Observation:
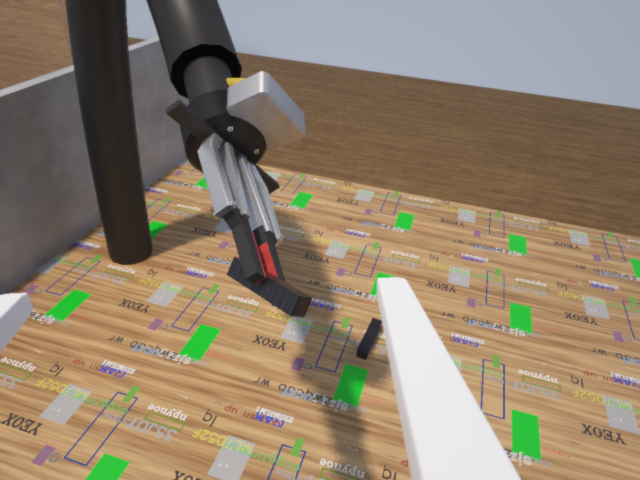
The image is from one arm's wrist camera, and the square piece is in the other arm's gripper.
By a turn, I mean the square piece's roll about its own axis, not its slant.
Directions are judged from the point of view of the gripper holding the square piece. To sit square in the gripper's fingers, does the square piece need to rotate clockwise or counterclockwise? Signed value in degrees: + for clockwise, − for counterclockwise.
-12
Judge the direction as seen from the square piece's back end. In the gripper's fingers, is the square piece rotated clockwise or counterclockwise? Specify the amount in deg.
Clockwise, 12°
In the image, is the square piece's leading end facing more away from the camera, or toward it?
Toward
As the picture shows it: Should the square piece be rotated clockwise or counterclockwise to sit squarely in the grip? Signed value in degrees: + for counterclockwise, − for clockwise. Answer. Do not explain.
-12
